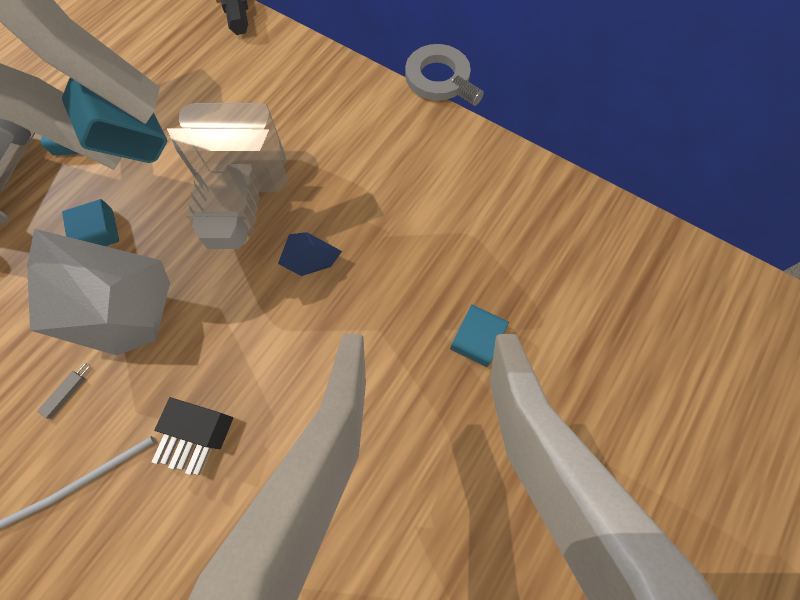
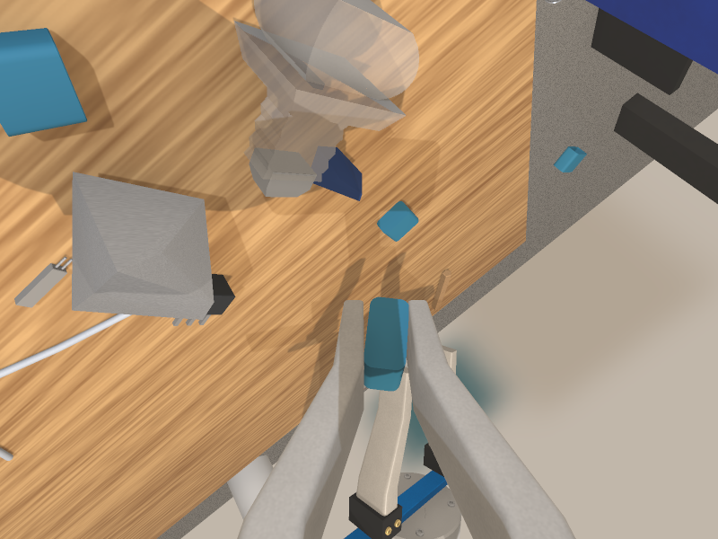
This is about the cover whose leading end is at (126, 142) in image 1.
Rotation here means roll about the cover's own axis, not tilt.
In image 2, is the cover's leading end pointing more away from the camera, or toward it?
away
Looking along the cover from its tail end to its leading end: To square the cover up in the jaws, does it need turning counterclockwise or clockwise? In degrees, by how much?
7° counterclockwise
